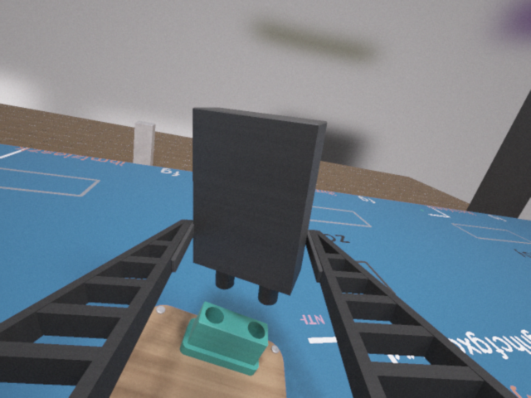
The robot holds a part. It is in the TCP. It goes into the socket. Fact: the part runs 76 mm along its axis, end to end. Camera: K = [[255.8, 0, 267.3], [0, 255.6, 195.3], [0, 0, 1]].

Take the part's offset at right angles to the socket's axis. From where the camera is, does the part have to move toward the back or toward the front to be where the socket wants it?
front
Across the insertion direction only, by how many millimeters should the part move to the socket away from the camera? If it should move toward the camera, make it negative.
-1 mm
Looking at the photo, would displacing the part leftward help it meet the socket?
No
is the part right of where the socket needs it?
no
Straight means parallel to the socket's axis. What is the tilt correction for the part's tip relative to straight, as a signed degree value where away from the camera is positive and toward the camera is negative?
-8°
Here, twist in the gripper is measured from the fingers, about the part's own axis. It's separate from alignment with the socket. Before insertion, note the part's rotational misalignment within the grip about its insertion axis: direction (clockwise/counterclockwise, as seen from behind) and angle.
Clockwise, 21°
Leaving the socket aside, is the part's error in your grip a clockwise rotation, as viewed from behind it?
Yes
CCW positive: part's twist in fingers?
-21°
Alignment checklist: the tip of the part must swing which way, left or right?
left
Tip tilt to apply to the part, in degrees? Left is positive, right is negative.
+19°
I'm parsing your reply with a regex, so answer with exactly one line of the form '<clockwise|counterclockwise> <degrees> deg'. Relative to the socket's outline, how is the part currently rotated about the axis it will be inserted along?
clockwise 21 deg
